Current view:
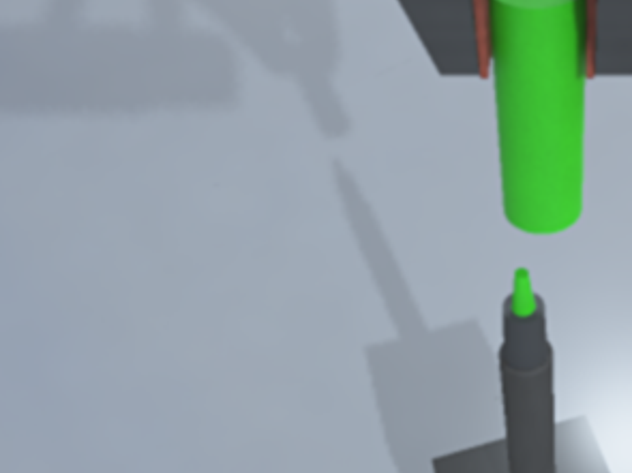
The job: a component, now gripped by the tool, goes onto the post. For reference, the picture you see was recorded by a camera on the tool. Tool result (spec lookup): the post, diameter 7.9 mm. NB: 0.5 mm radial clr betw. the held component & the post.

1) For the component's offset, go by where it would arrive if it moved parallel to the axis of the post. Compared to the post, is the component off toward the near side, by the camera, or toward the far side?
Toward the far side, 5.5 mm.
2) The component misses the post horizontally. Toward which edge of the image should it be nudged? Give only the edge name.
left
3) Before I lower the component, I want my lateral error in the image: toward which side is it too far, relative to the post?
The right.
